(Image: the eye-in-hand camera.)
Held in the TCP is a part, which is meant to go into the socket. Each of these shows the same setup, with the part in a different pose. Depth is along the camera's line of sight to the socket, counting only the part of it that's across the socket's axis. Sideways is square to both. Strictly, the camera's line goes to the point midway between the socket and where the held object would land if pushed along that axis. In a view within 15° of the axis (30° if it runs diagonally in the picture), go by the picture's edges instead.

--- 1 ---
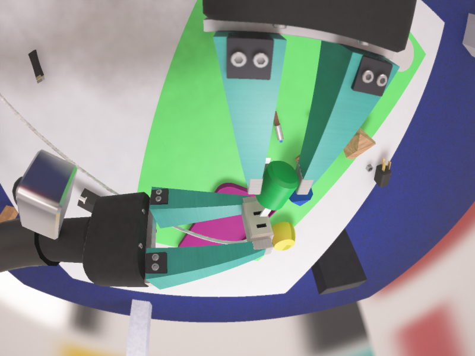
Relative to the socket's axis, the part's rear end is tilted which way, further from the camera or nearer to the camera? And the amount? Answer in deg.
5.7° further

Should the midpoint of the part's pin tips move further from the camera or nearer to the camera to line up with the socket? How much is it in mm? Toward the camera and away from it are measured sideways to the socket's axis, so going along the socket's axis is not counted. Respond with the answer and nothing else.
3.1 mm nearer

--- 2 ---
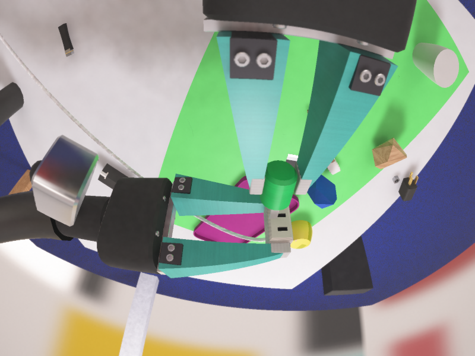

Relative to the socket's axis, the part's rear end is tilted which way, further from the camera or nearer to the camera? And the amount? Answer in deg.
9.2° further

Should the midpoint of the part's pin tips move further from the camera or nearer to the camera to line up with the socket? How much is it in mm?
2.6 mm nearer

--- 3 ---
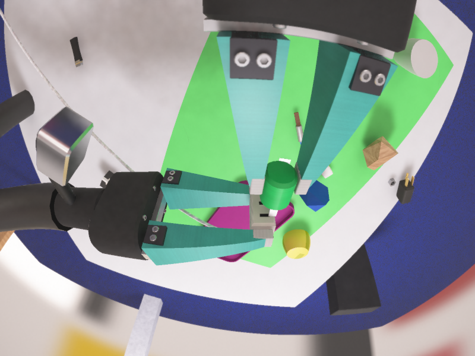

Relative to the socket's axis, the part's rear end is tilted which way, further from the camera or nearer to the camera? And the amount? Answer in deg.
2.3° nearer

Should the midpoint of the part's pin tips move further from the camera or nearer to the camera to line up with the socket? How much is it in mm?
0.6 mm further

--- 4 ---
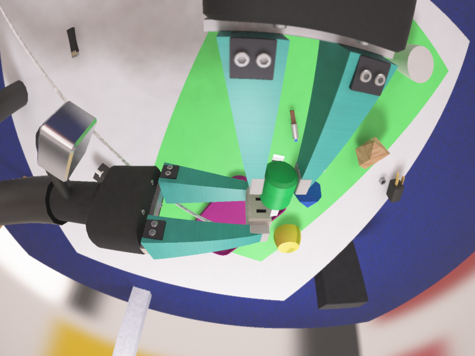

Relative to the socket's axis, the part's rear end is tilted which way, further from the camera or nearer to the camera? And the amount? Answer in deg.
1.2° nearer

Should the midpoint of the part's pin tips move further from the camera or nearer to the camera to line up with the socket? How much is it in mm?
5.4 mm further

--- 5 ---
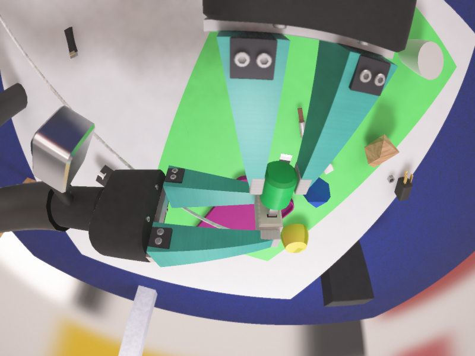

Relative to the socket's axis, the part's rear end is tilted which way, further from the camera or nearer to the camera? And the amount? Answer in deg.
0.0°

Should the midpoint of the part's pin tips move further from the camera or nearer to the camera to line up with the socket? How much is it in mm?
0.0 mm

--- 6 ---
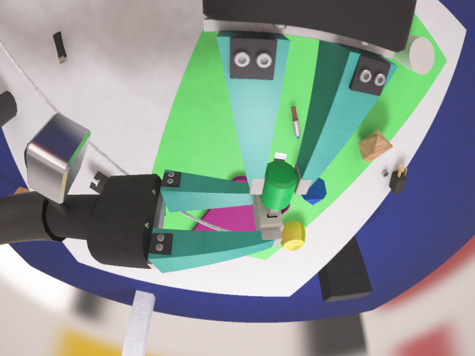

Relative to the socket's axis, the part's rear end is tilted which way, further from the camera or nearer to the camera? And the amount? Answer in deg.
0.0°

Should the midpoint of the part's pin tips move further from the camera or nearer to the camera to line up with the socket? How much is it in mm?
0.2 mm nearer

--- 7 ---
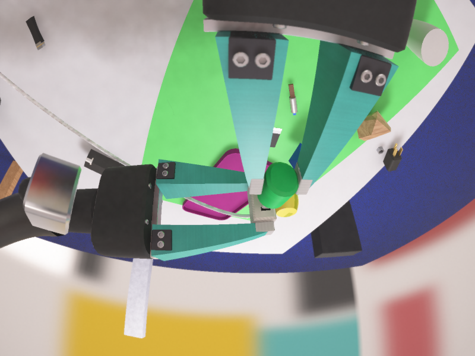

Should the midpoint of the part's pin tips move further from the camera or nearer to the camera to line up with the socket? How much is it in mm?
0.5 mm further

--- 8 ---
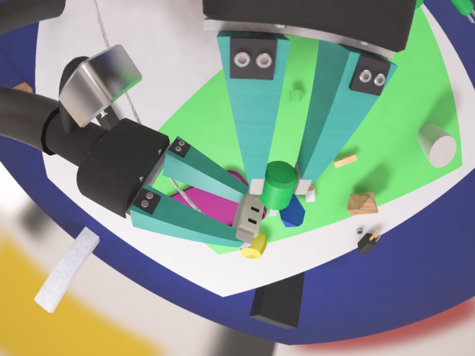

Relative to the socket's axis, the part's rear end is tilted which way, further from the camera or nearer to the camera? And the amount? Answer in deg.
10.1° nearer

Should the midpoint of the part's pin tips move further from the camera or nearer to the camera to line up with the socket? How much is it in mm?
3.4 mm nearer
